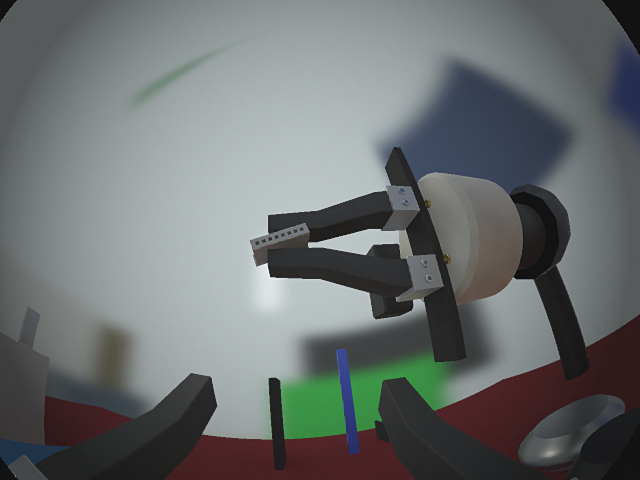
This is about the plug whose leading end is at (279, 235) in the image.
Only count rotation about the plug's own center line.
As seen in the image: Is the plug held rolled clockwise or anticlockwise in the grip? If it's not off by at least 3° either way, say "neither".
Anticlockwise
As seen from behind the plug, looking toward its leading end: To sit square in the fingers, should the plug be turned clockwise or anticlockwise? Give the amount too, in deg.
Anticlockwise, 17.8°
